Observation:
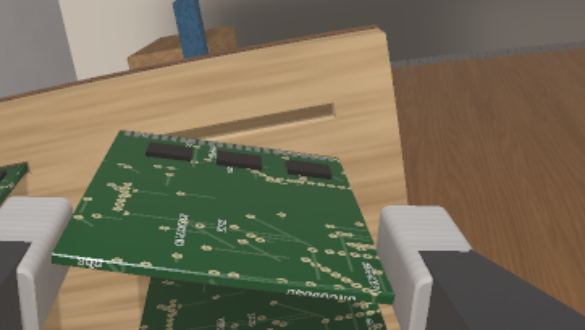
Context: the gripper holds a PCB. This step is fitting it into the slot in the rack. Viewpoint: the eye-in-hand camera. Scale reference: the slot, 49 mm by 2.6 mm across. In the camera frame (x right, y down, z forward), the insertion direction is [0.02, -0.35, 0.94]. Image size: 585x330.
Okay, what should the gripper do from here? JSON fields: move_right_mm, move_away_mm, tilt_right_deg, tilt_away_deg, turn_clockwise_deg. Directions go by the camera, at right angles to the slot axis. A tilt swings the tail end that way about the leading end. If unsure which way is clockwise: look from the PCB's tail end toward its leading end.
{"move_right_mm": 0.1, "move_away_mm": -0.1, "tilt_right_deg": 0, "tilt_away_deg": 0, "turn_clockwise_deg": -18}

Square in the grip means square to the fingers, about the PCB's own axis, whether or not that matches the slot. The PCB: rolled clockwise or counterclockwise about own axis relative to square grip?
Clockwise
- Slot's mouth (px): (229, 129)
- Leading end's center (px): (229, 146)
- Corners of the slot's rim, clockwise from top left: (127, 143), (331, 105), (333, 116), (129, 154)
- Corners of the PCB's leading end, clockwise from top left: (122, 129), (336, 157), (334, 163), (121, 136)
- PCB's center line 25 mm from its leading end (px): (227, 184)
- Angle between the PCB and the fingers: 0 degrees
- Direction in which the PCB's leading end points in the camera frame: [0.02, -0.35, 0.94]
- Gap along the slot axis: 14 mm
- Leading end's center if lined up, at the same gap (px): (229, 146)
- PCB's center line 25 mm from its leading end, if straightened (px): (228, 184)
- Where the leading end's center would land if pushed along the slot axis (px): (229, 130)
